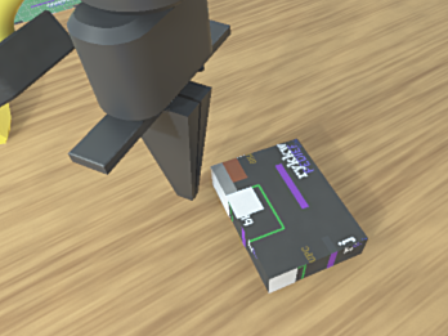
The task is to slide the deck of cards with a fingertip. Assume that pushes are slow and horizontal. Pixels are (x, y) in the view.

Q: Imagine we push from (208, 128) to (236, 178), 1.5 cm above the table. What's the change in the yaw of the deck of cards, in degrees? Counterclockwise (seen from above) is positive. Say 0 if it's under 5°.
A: 8
